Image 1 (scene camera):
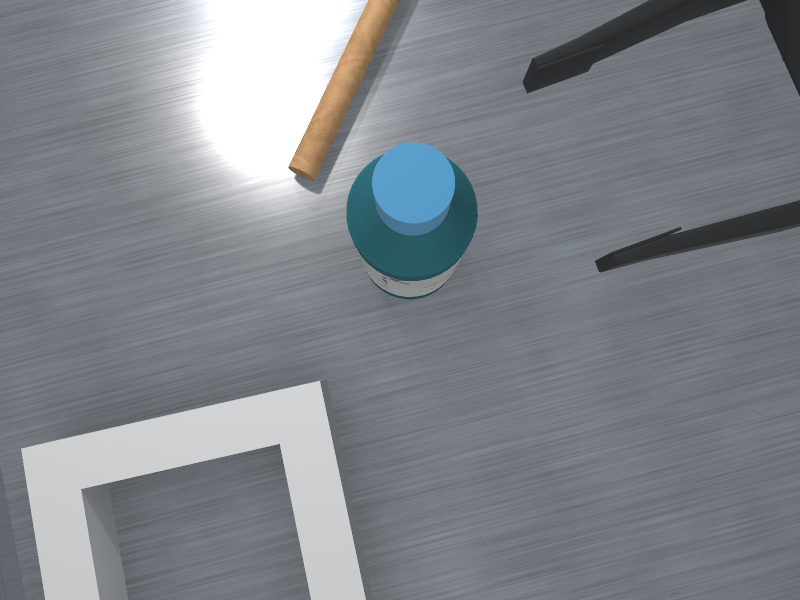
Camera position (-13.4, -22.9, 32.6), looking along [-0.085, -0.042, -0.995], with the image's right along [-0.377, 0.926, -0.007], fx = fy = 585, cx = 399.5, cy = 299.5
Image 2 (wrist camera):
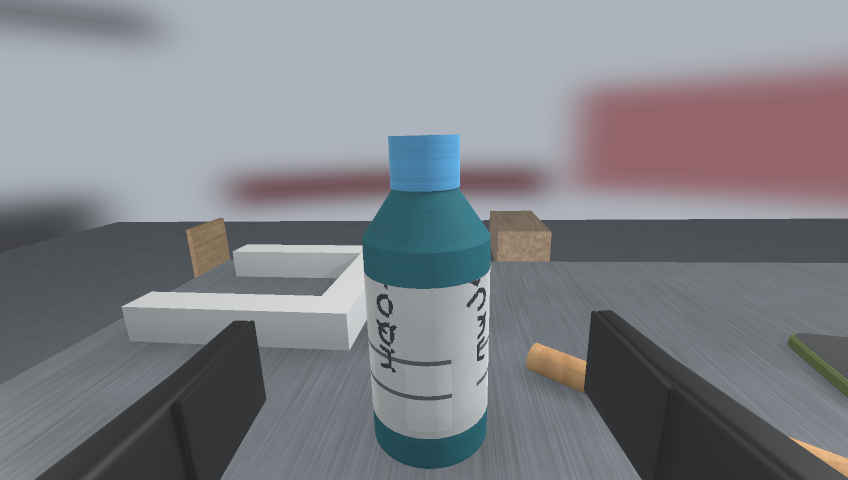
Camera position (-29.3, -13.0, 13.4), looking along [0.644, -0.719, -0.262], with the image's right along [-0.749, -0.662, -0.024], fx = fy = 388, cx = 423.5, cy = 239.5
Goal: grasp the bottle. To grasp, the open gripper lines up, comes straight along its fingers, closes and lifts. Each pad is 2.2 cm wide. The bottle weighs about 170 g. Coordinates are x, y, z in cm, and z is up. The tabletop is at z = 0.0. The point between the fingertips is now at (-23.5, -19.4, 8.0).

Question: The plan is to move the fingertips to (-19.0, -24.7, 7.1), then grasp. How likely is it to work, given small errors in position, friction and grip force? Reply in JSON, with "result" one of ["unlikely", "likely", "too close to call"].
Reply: {"result": "likely"}

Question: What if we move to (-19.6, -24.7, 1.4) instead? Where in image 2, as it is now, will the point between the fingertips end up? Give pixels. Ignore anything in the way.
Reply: (440, 405)

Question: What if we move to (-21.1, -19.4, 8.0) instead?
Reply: (364, 328)
